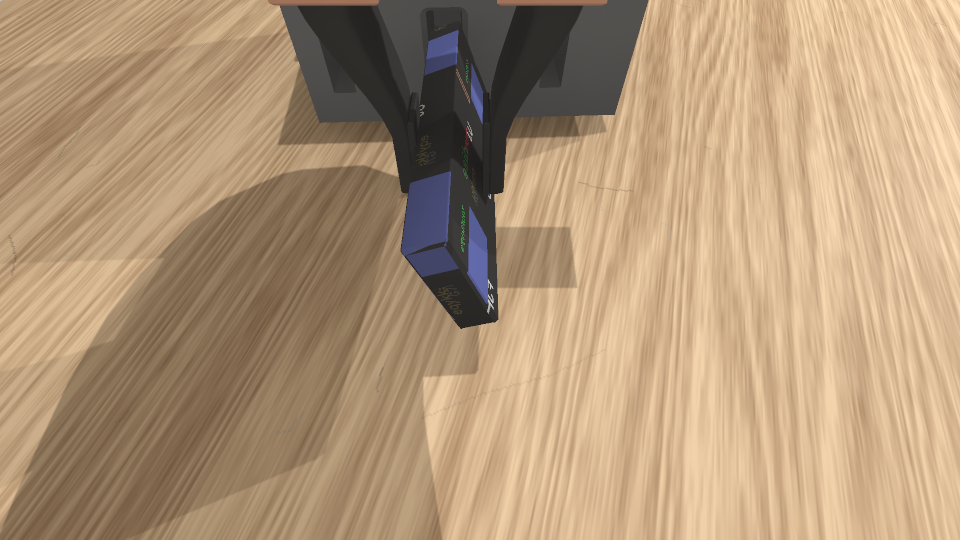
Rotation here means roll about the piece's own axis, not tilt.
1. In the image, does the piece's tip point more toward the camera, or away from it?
Away
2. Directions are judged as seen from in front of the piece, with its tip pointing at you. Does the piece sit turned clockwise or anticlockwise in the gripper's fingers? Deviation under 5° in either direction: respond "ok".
Clockwise
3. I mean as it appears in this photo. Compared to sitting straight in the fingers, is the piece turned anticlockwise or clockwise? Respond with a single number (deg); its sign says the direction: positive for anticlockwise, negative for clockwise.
20
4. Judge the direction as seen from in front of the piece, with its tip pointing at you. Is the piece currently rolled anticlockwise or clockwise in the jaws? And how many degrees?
20° clockwise
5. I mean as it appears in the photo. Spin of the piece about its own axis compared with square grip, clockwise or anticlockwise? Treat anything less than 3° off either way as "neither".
Anticlockwise
